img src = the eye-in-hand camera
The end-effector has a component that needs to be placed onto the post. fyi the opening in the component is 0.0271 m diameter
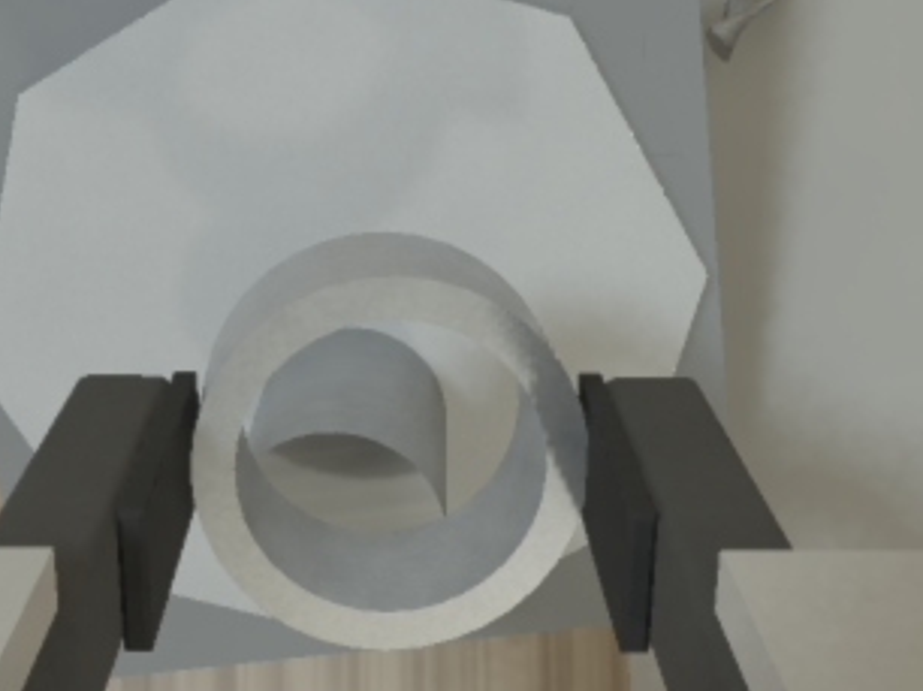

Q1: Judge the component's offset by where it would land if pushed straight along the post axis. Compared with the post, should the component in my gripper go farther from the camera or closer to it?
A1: It should go farther from the camera.
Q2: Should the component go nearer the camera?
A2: No
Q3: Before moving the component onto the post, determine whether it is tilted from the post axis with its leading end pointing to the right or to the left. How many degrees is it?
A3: 5° left
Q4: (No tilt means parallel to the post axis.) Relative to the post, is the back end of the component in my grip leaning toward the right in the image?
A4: Yes
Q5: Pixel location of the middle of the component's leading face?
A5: (380, 404)
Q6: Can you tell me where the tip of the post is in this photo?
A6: (333, 536)
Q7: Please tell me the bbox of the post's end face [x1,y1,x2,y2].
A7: [222, 432, 445, 634]
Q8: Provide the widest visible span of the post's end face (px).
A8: 224
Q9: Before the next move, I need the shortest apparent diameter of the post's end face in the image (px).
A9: 200
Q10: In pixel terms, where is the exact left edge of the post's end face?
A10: (222, 520)
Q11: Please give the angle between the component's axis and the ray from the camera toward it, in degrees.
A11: 19
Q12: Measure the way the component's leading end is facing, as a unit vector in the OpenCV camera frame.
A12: [-0.06, -0.31, 0.95]
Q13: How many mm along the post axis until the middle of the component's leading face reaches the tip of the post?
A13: 9.8 mm
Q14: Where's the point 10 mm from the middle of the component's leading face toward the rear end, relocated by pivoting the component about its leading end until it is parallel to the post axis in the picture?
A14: (376, 443)
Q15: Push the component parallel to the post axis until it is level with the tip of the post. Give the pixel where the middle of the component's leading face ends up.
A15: (384, 370)
